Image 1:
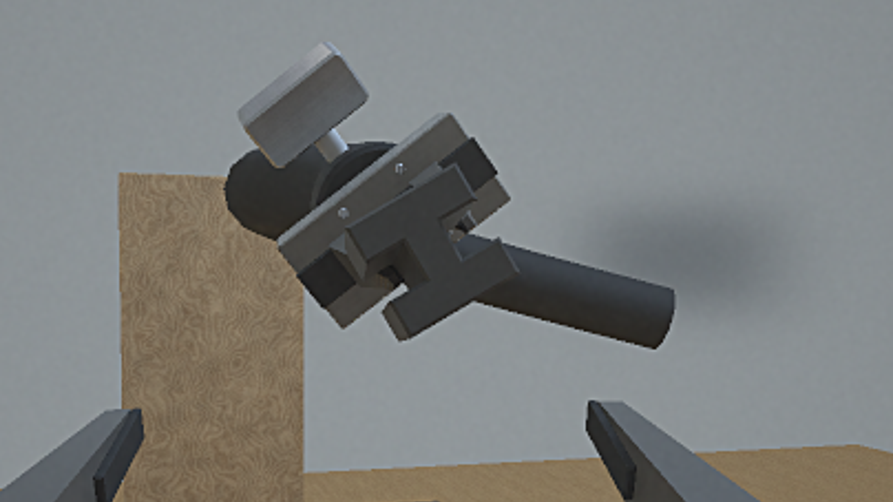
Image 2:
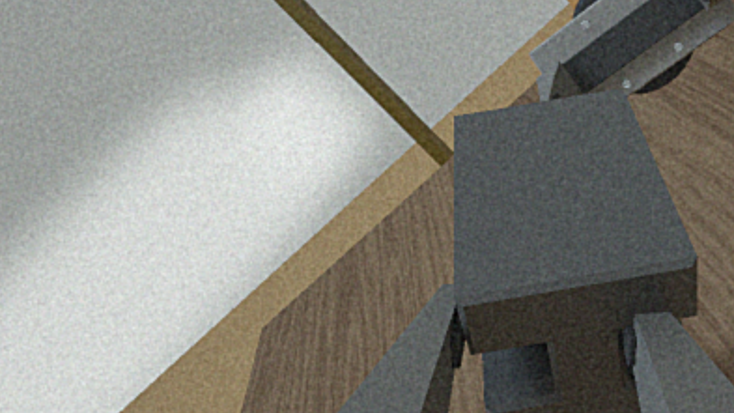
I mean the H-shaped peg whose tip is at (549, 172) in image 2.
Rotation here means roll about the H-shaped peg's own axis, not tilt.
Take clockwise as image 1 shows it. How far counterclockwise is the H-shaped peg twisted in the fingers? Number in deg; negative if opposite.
-7
